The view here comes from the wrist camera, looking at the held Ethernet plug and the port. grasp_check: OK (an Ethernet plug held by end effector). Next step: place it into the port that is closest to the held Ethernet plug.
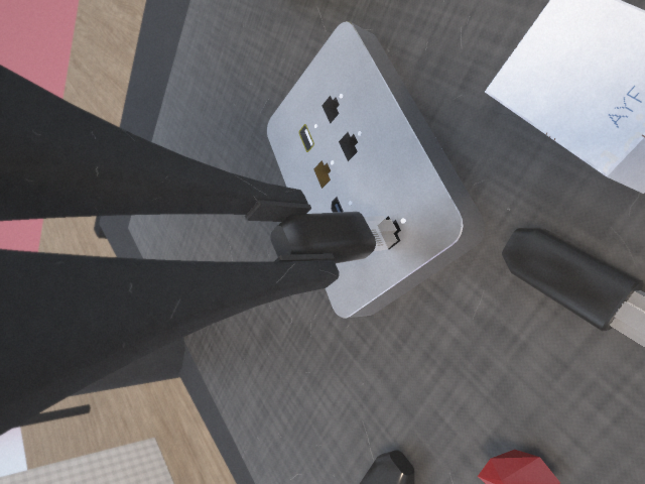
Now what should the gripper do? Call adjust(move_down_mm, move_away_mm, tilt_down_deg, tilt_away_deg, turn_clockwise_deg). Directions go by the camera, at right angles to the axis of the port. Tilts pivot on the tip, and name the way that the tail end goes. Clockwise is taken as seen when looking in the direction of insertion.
adjust(0.0, 0.0, -7, 1, 0)

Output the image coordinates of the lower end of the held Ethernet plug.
x=385, y=232

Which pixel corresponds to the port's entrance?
x=388, y=232

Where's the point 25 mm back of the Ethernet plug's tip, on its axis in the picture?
x=340, y=237

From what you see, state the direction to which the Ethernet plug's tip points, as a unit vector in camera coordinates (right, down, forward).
[0.73, -0.08, 0.68]

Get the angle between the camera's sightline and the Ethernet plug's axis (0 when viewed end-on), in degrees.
39

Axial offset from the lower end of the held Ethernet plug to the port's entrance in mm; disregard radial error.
2 mm

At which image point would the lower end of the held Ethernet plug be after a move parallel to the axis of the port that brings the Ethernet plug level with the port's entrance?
x=388, y=232
